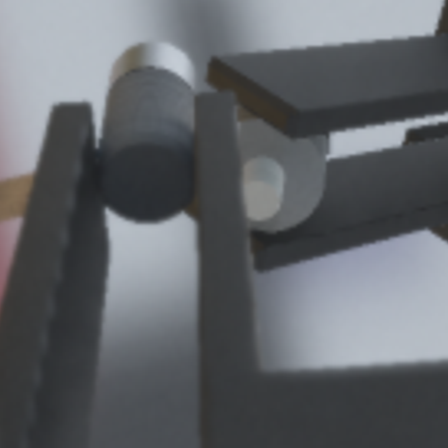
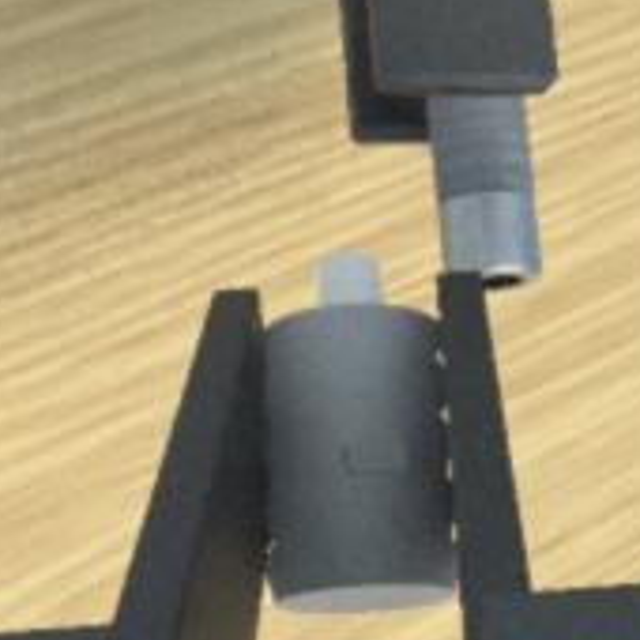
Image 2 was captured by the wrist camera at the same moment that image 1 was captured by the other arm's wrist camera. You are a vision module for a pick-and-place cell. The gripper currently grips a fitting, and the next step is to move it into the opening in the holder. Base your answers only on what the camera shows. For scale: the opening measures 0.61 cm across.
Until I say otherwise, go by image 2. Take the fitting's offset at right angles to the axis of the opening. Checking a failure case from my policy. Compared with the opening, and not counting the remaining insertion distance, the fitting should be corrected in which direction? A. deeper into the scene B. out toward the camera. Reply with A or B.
A

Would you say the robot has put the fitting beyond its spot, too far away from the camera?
No

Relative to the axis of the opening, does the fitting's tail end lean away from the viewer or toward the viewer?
Toward

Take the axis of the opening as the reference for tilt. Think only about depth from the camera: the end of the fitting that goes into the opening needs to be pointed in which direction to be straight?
Toward the camera

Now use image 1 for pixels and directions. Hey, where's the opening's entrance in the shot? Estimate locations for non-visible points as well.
[153, 81]

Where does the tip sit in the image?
[257, 200]

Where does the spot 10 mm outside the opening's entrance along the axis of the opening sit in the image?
[155, 49]

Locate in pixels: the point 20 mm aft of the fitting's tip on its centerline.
[271, 134]

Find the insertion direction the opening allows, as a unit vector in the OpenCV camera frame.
[0.03, 0.46, -0.89]

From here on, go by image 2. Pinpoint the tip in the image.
[348, 263]

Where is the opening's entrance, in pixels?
[493, 282]

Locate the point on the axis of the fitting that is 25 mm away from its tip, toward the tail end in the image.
[363, 557]

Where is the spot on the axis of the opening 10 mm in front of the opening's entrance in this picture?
[504, 385]

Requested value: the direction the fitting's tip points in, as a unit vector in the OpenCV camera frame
[-0.07, -0.94, 0.33]

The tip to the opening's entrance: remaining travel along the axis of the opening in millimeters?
1 mm

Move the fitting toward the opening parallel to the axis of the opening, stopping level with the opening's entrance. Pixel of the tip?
[347, 257]

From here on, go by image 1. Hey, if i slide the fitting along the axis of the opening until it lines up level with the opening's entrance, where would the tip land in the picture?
[258, 202]

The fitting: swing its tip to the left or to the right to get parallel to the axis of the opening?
Right
